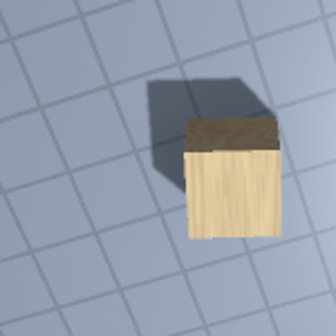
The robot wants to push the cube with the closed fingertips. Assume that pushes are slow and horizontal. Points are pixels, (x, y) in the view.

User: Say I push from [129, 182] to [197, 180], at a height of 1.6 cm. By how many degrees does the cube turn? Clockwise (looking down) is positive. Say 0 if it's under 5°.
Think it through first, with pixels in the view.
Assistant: In the view, it goes mostly right.
The center of mass is at [233, 176].
The push's line passes through the center of mass.
Pushing right, through the center of mass, slides it with almost no turn.
Answer: 0
